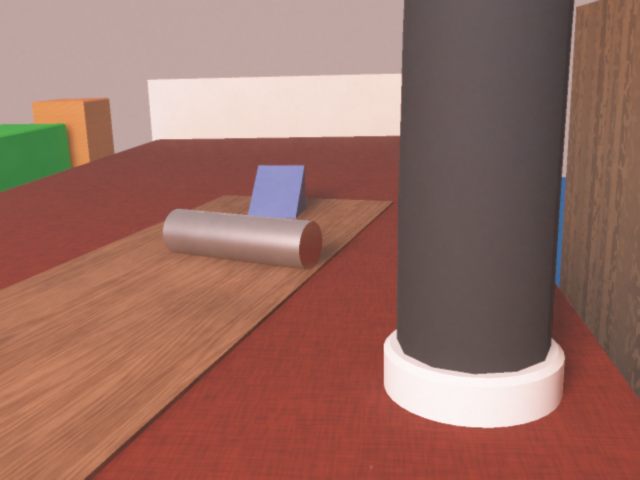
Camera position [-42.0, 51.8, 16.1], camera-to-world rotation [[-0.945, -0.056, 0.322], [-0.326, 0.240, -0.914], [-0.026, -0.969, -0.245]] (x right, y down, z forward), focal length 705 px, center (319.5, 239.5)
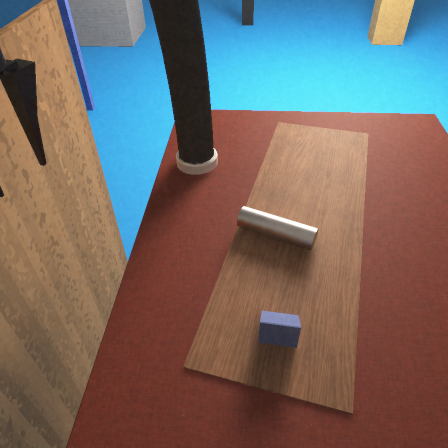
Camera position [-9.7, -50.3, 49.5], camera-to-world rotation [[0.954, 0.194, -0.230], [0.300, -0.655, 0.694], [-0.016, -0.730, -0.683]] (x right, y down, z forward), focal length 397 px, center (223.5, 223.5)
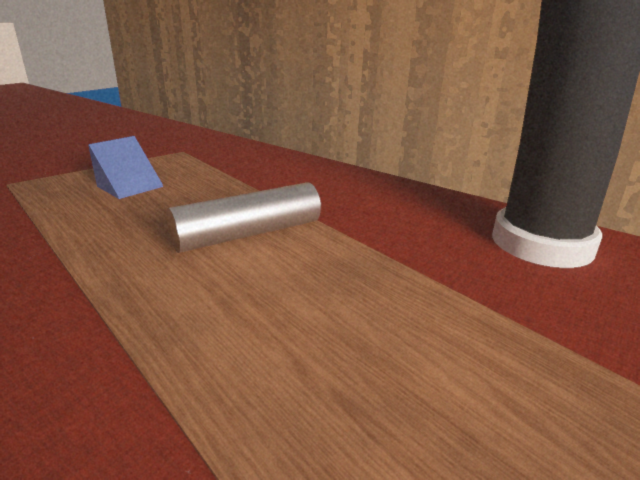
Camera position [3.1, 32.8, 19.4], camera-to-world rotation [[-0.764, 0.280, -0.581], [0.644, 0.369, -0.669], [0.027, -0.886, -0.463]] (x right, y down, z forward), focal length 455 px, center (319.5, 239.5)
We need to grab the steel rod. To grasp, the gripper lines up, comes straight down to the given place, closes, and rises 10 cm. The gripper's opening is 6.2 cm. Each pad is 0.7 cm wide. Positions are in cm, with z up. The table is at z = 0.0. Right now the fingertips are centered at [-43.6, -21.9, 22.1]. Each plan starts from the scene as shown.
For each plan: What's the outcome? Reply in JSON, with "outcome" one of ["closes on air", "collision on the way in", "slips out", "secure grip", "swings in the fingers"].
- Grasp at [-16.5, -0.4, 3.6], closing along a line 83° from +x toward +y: {"outcome": "slips out"}
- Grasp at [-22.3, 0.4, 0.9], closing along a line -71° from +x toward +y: {"outcome": "swings in the fingers"}
